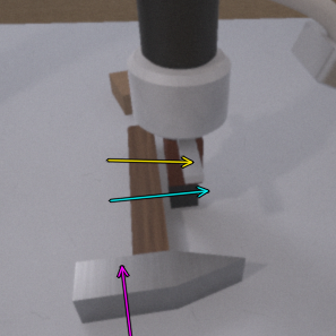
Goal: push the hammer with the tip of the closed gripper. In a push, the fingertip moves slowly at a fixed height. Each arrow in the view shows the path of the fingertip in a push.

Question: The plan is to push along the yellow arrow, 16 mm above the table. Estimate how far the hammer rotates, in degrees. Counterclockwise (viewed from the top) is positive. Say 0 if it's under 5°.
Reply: -31
